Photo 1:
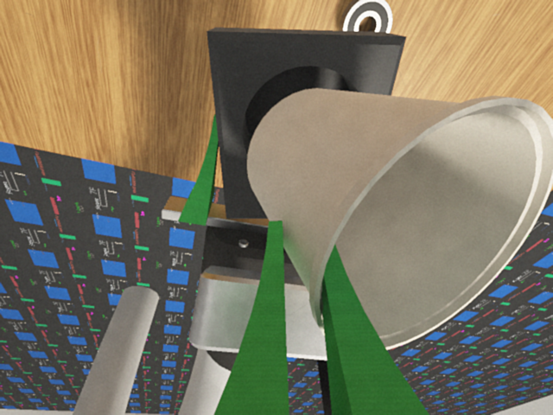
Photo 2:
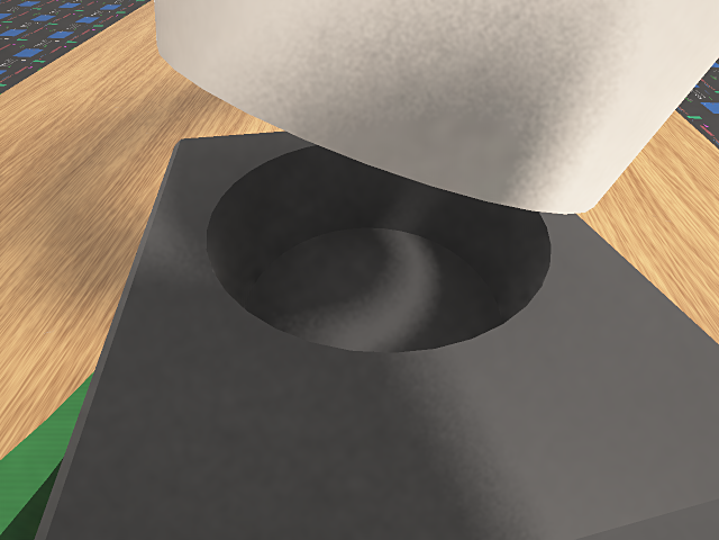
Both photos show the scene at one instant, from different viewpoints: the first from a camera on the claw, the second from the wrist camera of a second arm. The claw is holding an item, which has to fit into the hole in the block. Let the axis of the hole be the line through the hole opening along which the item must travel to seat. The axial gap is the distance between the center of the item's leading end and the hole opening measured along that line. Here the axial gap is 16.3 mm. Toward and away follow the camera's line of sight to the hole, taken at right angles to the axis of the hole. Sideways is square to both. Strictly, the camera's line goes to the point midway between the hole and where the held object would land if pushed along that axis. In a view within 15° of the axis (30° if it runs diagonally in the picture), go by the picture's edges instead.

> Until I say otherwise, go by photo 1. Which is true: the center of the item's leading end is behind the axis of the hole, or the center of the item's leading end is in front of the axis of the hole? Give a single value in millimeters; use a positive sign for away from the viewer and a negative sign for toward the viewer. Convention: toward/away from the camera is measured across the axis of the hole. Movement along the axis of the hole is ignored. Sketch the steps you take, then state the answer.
Photo 1: leading end at (310, 159), hole at (304, 135)
Photo 2: leading end at (390, 109), hole at (377, 211)
Let g be the gap along the axis, d the offset away from photo 1's camera, and s the offset to the right in photo 1
s ≈ -0.9 mm
In photo 1 it looks 8.8 mm out along the axis: 0.39 g + 0.92 d + 0.01 s = 8.8
In photo 2 it looks 11.8 mm out along the axis: 0.82 g - 0.46 d + 0.35 s = 11.8
Solving: g = 16.3 mm, d = 2.7 mm
Answer: 2.7

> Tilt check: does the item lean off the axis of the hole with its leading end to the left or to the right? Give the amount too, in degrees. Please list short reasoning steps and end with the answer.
Leading end at (310, 159)
50 mm back along its center line: (416, 233)
If it were straight, that would be at (342, 262)
The difference has a component of 81.2 px to the right
At about 4.77 px/mm, that's 81.2 / 4.77 = 17.0 mm
Its tail end leans asin(17.0 / 50) = 20° that way, so its leading end points to the left
Answer: Left, 20°
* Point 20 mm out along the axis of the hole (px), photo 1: (312, 156)
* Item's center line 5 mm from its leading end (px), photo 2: (406, 62)
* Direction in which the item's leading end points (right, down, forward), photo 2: [-0.30, 0.79, 0.53]
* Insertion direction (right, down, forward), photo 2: [-0.01, 0.71, 0.70]
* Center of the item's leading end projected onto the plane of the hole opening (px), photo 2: (382, 222)
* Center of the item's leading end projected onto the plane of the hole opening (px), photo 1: (304, 141)

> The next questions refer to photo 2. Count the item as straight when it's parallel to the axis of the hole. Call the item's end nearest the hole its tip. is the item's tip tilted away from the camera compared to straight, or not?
no

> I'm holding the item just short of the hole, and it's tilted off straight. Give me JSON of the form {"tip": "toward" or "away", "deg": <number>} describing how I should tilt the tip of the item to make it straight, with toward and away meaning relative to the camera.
{"tip": "away", "deg": 12}
